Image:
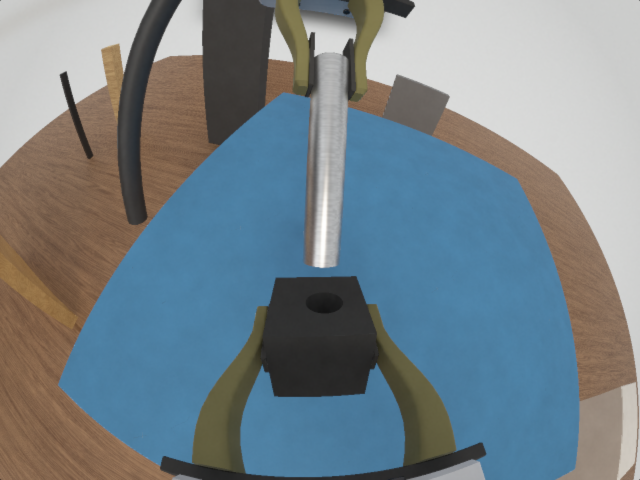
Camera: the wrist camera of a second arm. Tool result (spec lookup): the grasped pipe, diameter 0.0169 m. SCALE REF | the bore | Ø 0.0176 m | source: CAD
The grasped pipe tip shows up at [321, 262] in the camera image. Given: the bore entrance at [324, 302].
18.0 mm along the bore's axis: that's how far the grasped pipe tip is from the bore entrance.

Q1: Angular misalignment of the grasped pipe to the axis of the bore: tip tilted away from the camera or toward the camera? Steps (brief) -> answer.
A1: If it were straight, the grasped pipe would be seen about 65° from end-on
It's seen about 75° from end-on
Its back end leans 75 - 65 = 10° away from the camera, so its tip points toward the camera
Answer: toward
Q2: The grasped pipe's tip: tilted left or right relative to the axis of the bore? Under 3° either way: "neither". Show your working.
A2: Tip at [321, 262]
50 mm back along its center line: [326, 150]
If it were straight, that would be at [322, 148]
The difference has a component of 4.7 px right
At about 2.38 px/mm, that's 4.7 / 2.38 = 2.0 mm
Its back end leans asin(2.0 / 50) = 2° that way, so its tip points left
Answer: neither
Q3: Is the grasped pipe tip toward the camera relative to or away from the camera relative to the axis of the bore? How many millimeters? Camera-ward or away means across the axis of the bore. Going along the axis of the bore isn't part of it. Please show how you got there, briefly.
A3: Tip at [321, 262], bore at [324, 302]
Gap along the axis ≈ 18.0 mm
Pushed straight in, it lands at [321, 295]
Its miss has a component of 6.9 px away from the camera
Scale that way ≈ 1.15 px/mm
Offset = 6.9 / 1.15 = 6.0 mm
Answer: away, 6.0 mm
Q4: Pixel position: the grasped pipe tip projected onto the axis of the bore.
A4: [324, 267]
